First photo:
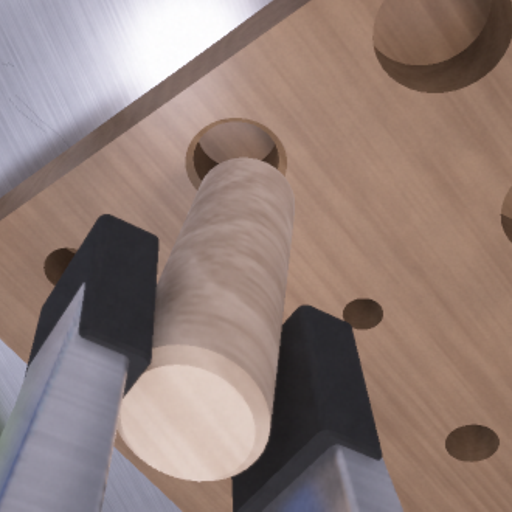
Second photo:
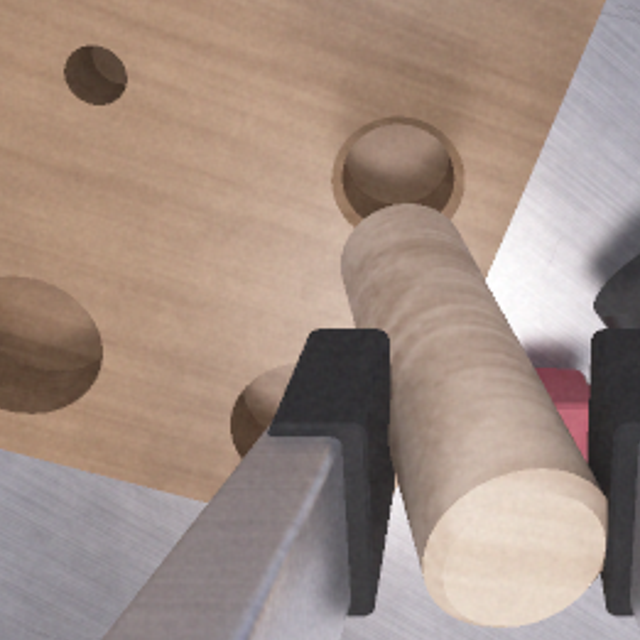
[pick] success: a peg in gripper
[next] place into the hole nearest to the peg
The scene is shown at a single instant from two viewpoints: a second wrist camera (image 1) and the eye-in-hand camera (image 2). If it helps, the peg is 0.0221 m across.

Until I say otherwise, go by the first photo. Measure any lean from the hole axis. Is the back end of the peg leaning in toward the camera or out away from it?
toward
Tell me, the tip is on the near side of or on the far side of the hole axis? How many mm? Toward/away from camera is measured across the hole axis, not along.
4.8 mm to the near side
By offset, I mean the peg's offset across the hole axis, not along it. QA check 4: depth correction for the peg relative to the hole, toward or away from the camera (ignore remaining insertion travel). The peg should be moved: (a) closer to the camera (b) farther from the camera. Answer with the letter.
b
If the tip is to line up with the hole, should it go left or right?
Left
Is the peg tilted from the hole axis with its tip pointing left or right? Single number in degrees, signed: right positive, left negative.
6
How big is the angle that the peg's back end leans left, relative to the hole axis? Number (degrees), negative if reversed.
6
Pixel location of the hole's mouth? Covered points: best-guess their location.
(235, 163)
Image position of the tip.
(246, 200)
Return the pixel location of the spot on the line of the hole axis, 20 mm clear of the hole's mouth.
(234, 203)
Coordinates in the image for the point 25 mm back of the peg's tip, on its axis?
(233, 249)
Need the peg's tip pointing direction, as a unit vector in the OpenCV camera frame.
[0.23, -0.31, 0.92]
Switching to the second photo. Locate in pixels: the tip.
(401, 257)
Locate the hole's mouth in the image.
(398, 181)
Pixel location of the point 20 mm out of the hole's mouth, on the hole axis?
(400, 215)
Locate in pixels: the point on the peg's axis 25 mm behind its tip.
(429, 326)
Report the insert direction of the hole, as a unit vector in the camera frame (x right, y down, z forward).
[-0.10, -0.37, 0.93]
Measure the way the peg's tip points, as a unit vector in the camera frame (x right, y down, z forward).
[-0.25, -0.42, 0.87]
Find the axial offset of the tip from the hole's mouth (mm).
26.6
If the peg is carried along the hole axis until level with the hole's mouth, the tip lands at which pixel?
(399, 208)
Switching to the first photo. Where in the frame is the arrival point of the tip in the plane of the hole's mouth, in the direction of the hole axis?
(246, 147)
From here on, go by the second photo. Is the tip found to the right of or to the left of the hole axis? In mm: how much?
0.0 mm
